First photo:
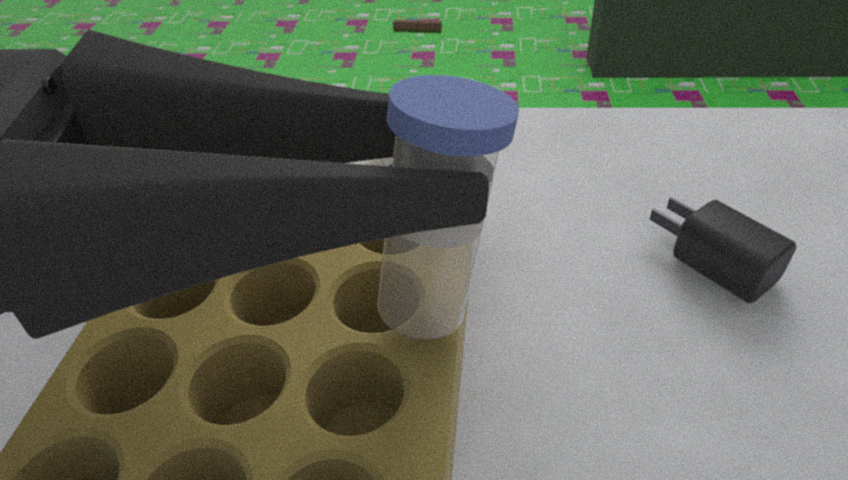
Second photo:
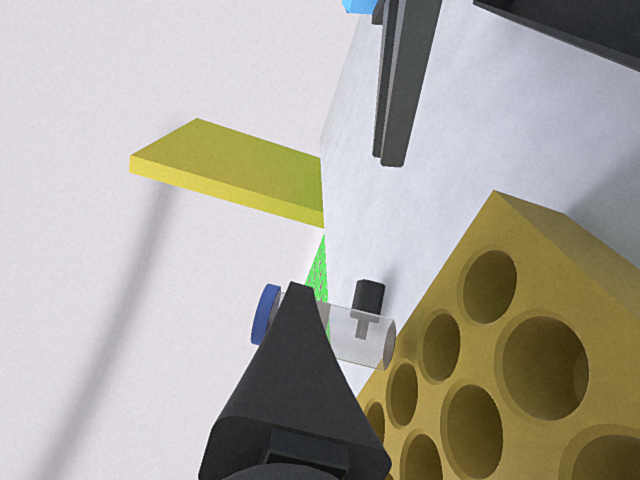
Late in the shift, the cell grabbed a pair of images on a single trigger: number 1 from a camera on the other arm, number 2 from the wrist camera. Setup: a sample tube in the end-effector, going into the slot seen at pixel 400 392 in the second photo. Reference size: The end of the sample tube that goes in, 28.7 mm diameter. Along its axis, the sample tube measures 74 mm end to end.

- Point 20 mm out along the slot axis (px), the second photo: (365, 384)
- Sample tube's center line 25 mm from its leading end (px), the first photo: (430, 250)
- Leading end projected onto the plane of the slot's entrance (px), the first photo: (421, 328)
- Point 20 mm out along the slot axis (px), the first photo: (370, 255)
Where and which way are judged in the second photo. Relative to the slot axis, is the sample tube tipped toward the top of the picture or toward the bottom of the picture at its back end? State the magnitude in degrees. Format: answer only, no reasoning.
1° up
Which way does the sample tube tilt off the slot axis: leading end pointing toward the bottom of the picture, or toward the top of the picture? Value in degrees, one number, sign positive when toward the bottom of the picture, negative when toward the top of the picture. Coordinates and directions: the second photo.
+1
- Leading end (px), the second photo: (389, 344)
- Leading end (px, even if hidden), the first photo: (420, 310)
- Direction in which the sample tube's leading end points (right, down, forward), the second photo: [0.97, 0.23, -0.05]
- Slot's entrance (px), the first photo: (375, 295)
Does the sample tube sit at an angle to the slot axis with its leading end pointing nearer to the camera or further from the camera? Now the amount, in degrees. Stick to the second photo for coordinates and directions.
12° nearer
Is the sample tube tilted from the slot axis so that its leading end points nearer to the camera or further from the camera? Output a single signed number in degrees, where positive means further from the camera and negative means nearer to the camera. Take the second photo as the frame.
-12
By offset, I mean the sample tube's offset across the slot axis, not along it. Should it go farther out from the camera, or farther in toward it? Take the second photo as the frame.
Farther in toward the camera, 1.9 mm.
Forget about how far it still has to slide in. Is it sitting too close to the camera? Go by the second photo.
No
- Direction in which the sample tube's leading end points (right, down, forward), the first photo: [-0.12, 0.81, 0.58]
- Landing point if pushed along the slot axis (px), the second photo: (404, 348)
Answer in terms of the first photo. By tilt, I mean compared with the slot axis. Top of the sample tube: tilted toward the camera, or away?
Away
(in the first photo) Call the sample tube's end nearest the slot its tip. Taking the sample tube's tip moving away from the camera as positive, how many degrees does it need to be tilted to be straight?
6°
